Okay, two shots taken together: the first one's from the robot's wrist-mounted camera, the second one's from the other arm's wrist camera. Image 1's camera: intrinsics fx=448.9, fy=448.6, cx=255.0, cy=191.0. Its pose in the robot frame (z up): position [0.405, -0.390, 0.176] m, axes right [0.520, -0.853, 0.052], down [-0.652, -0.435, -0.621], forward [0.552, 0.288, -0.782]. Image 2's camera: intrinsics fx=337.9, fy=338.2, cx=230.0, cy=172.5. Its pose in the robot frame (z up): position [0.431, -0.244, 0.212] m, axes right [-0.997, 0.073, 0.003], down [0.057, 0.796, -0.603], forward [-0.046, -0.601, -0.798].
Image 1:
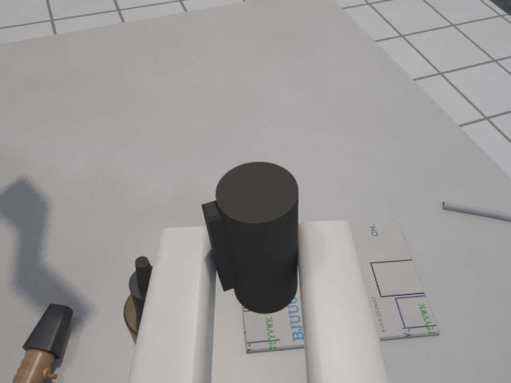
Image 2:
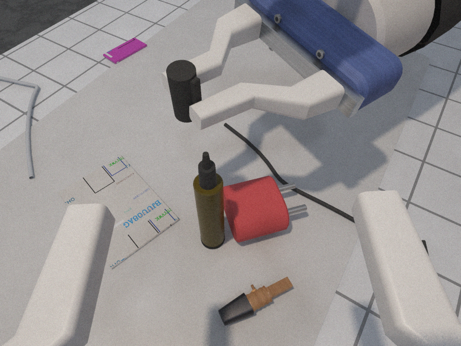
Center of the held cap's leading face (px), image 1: (265, 285)
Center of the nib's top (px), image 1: (141, 261)
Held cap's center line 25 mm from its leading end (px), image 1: (258, 205)
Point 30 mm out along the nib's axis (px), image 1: (114, 169)
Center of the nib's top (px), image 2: (205, 153)
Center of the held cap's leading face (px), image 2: (187, 112)
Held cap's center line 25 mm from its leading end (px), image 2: (182, 76)
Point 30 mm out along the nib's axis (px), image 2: (201, 105)
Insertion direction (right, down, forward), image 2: [0.00, 0.60, 0.80]
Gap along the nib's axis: 3 mm
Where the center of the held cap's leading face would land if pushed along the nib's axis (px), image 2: (187, 116)
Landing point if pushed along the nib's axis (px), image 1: (264, 291)

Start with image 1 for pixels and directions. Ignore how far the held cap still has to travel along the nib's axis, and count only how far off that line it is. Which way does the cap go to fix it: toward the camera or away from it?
Away from the camera, 10 mm.

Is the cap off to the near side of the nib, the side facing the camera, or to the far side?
near

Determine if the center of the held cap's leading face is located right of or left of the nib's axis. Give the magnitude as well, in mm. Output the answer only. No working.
Right, 25 mm

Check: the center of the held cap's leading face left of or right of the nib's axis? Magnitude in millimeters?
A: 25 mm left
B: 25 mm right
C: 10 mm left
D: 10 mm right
B

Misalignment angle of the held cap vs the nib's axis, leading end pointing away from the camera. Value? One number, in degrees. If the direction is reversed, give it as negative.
-5

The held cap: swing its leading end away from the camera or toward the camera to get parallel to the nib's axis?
Away

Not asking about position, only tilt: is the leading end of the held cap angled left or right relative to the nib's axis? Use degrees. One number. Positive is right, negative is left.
+6

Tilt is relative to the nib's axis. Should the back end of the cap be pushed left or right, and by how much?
Right, 6°
